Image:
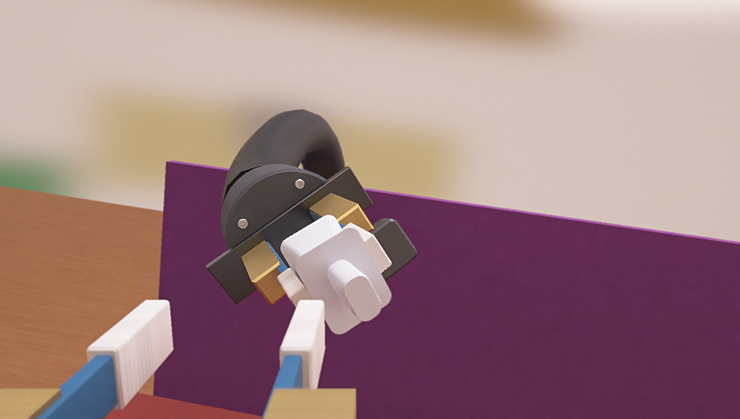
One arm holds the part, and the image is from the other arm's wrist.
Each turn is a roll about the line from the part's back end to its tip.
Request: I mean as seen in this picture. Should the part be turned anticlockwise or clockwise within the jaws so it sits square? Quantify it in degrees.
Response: Anticlockwise, 5.3°
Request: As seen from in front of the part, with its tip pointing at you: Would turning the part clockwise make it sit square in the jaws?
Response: No
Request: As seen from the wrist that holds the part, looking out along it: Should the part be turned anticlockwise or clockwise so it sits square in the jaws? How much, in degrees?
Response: Clockwise, 5.3°
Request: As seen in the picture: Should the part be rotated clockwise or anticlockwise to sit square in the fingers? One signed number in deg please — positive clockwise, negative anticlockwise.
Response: -5.3
